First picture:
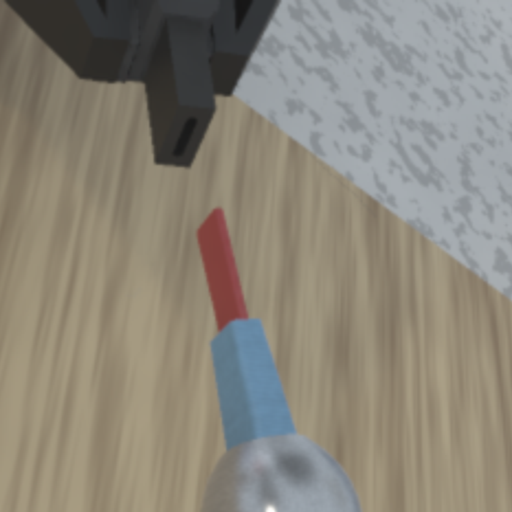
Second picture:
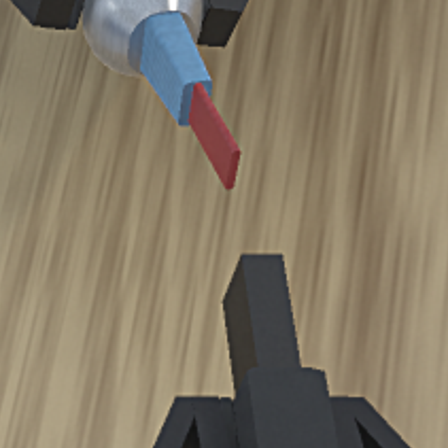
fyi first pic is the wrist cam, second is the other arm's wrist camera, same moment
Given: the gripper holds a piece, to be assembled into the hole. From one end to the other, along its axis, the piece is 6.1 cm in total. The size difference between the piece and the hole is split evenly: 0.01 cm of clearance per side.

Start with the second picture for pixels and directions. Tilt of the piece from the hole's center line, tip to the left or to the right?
Right
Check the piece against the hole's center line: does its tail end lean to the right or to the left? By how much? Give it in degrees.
Left, 14°
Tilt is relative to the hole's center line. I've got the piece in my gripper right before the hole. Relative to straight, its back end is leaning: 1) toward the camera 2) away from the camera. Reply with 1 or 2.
2
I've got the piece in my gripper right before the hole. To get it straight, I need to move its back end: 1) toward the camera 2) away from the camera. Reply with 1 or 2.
1
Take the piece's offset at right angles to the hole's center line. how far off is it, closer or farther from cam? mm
closer, 1.5 mm
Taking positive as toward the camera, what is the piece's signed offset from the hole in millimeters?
+1.5 mm
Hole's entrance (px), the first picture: (184, 137)
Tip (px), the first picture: (209, 220)
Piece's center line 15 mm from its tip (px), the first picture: (241, 362)
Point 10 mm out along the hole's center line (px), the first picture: (195, 210)
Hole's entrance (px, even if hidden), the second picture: (251, 278)
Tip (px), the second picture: (233, 170)
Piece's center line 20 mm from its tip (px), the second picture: (171, 62)
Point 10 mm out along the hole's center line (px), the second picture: (239, 197)
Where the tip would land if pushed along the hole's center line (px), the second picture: (247, 270)
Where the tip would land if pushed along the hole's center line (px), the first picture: (195, 128)
